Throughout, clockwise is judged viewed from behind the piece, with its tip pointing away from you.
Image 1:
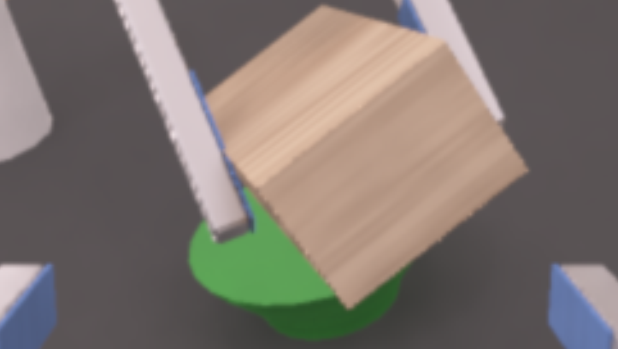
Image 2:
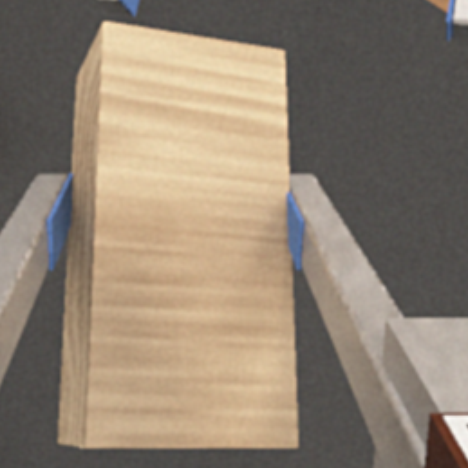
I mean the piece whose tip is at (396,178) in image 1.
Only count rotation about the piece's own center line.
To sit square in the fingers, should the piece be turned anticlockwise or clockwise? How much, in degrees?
anticlockwise, 17.8 degrees
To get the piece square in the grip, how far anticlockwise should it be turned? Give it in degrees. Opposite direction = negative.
17.8
